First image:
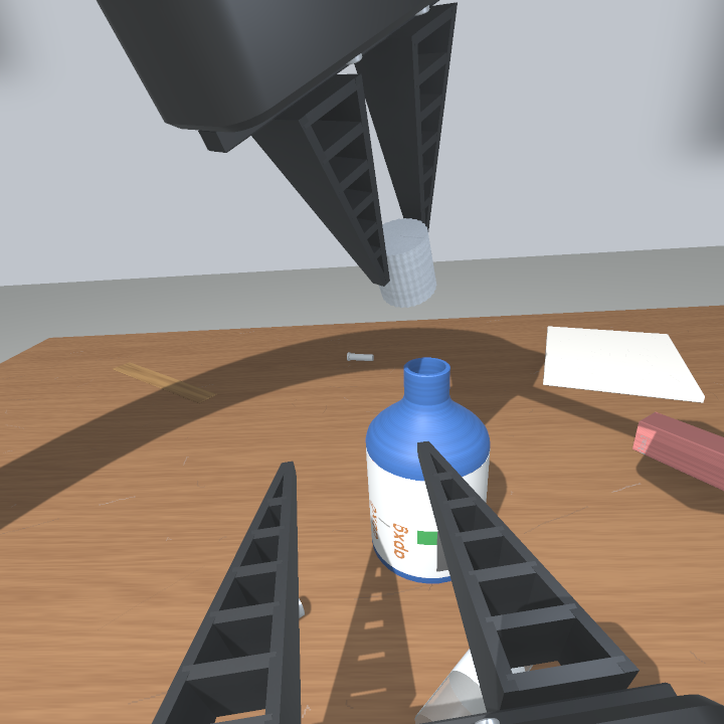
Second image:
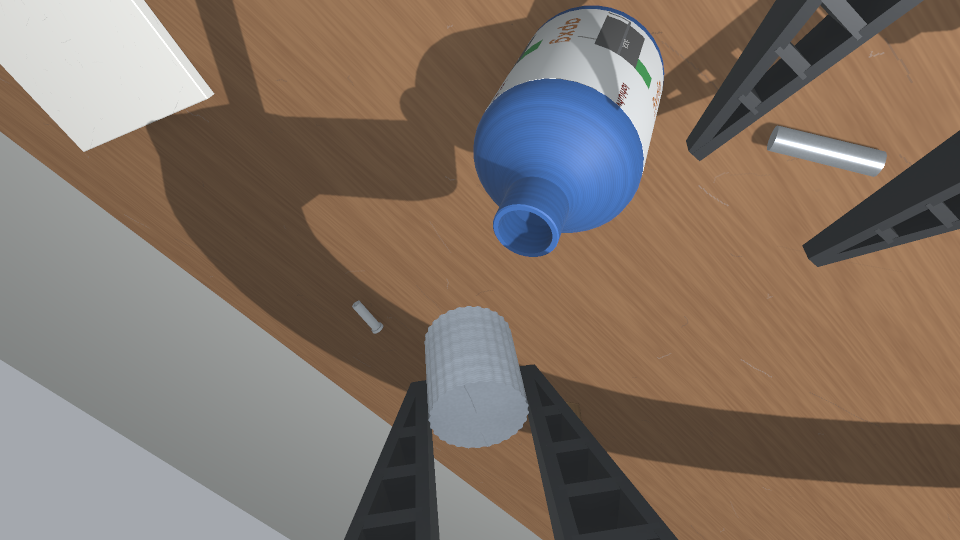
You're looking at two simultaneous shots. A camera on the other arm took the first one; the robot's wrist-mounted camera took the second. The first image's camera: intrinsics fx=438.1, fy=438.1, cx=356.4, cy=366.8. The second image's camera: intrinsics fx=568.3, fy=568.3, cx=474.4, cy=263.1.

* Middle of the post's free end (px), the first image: [426, 366]
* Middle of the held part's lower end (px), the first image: [408, 288]
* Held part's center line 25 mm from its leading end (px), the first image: [398, 244]
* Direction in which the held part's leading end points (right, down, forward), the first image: [0.26, 0.63, 0.73]
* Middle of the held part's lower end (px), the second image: [468, 339]
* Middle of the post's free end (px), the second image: [524, 232]
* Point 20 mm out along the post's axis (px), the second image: [506, 276]
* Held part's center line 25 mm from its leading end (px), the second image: [477, 403]
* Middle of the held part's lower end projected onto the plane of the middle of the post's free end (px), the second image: [500, 266]
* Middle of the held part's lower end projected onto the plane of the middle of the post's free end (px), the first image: [409, 352]
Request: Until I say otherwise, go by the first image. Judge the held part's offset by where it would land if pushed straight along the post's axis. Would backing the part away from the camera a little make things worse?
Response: Yes
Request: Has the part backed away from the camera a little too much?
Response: Yes
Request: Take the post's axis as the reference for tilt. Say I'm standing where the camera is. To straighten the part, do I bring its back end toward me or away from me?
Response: Away
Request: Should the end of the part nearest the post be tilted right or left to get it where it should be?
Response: left
